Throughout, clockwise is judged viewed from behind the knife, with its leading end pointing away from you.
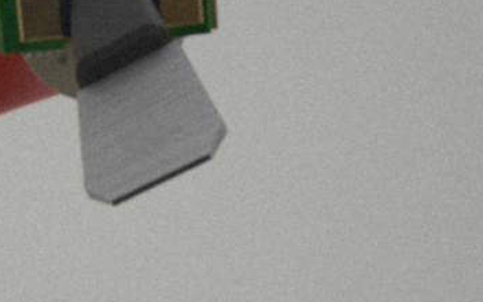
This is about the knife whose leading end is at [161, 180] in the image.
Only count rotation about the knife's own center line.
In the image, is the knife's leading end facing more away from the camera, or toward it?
Toward
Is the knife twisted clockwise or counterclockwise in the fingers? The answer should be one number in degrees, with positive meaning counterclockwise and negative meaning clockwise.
-23
